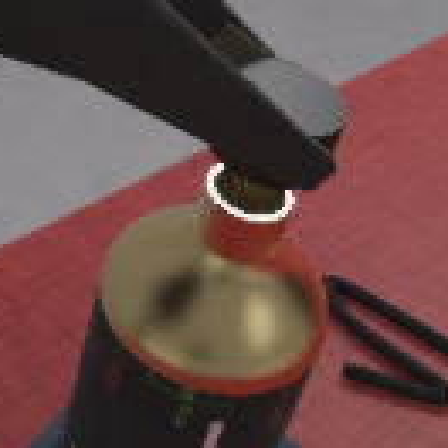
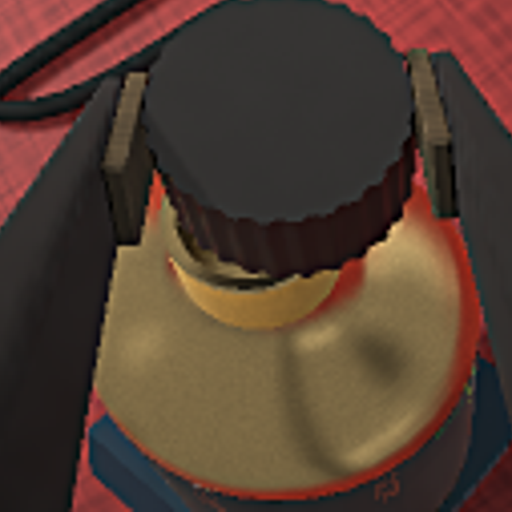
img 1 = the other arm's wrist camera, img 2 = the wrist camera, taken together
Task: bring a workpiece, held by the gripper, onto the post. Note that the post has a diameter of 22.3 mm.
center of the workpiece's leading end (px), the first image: (267, 148)
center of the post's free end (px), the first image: (250, 189)
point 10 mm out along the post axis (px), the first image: (260, 158)
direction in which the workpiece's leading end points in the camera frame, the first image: [-0.23, 0.82, 0.53]
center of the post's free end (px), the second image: (246, 213)
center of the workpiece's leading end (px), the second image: (289, 165)
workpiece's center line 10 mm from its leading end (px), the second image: (281, 123)
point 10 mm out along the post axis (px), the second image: (236, 179)
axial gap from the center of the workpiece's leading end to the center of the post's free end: 19 mm
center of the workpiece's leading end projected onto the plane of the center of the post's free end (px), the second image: (303, 230)
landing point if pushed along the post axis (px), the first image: (246, 209)
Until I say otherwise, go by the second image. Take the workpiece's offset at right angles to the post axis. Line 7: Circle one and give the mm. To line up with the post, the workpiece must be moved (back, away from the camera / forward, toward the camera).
Back, away from the camera, 4 mm
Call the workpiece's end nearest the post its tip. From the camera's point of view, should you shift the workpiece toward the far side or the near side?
The far side
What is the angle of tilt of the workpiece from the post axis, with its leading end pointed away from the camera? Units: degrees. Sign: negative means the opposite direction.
0
